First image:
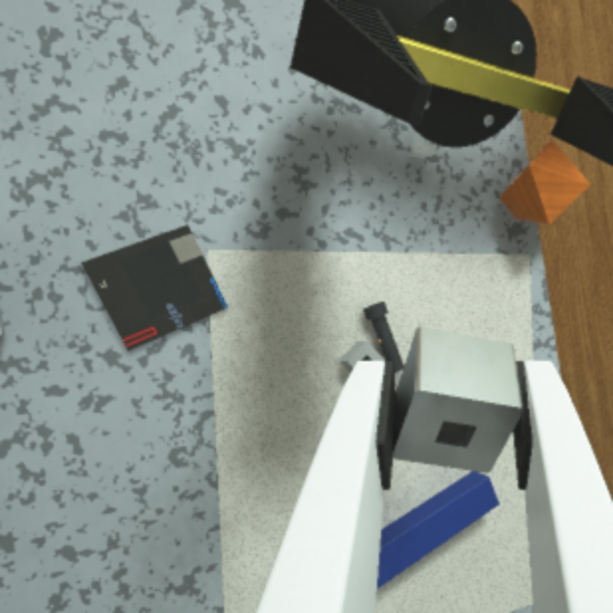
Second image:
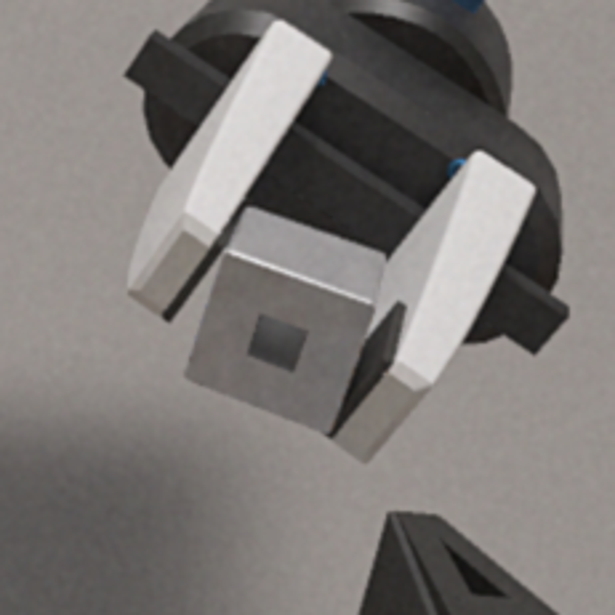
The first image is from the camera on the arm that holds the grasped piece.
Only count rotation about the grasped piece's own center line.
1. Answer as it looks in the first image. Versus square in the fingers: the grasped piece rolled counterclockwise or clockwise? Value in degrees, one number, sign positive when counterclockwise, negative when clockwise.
-16

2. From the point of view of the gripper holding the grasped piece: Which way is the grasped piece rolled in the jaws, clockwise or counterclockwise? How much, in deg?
16° clockwise

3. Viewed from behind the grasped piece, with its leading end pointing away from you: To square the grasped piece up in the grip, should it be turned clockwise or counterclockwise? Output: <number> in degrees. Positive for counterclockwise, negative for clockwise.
16

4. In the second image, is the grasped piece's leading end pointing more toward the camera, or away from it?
Toward

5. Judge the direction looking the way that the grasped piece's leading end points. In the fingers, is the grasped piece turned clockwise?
Yes
